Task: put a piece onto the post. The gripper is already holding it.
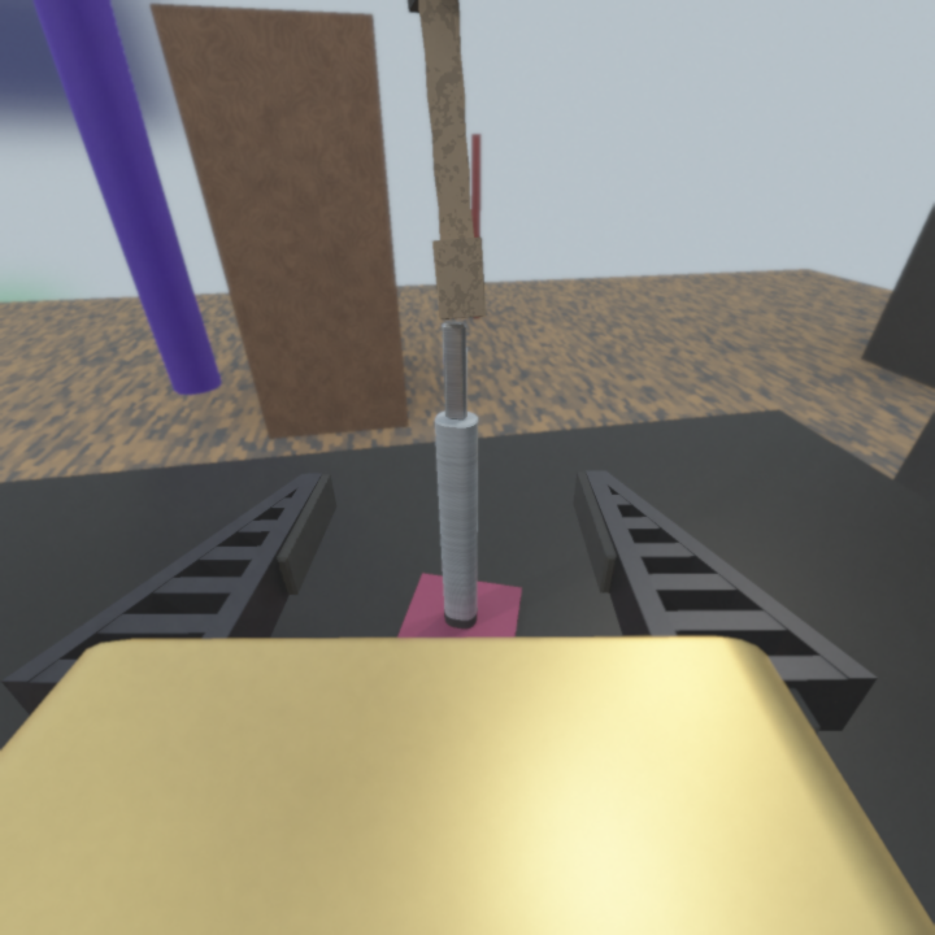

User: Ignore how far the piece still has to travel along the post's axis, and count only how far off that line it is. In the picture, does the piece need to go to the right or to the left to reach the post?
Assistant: It needs to go to the left.

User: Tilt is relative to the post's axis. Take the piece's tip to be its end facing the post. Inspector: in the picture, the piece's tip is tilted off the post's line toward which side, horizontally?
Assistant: Right

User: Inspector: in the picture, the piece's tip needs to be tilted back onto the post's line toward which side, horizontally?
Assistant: Left

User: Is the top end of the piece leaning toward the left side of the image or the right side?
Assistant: Left side

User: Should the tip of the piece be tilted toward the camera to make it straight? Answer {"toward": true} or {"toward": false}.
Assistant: {"toward": false}

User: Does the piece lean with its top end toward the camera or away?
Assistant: away

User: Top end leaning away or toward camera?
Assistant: away
